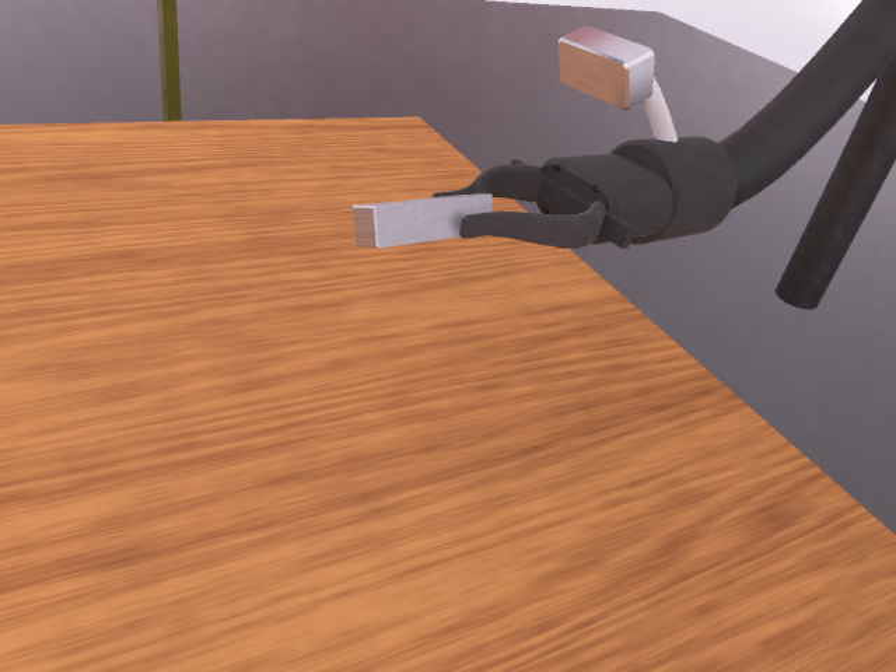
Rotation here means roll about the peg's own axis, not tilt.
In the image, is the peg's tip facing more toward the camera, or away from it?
toward
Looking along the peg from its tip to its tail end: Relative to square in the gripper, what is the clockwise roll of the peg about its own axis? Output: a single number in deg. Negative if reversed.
-23
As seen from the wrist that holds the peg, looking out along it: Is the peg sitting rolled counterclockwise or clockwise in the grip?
clockwise
